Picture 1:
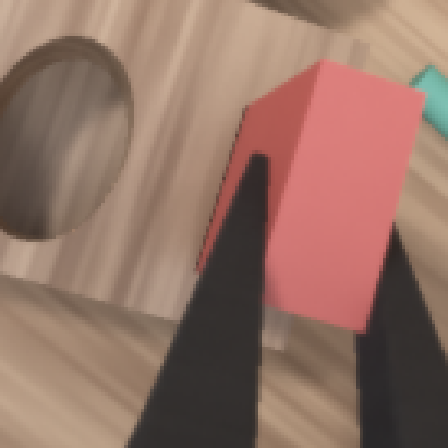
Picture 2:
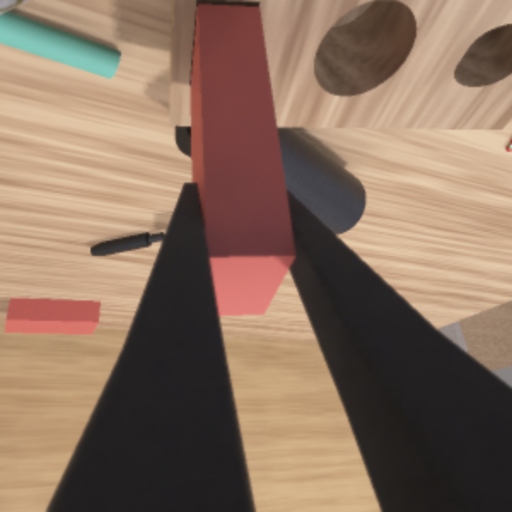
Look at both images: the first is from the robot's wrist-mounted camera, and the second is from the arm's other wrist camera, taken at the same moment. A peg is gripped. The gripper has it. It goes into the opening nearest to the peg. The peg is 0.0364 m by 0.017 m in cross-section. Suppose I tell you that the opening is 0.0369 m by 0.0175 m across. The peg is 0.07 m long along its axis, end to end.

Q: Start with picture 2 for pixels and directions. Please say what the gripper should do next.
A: It's lined up and straight, so slide it straight in.

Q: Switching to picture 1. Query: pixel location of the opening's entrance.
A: [258, 198]

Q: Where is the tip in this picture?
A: [260, 198]

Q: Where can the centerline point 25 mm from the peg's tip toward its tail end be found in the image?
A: [282, 197]

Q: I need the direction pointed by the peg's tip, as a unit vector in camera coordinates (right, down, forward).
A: [-0.24, 0.18, 0.95]

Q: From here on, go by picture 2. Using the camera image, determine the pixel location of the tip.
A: [222, 52]

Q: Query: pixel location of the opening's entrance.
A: [221, 47]

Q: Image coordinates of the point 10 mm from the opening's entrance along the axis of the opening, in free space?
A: [223, 72]

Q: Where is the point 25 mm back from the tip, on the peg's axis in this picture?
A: [227, 119]

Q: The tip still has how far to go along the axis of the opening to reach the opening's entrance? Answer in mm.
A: 2.0 mm

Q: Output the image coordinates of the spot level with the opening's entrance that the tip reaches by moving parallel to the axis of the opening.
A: [221, 47]

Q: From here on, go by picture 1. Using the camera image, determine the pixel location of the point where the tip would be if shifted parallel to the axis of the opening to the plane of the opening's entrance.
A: [258, 198]
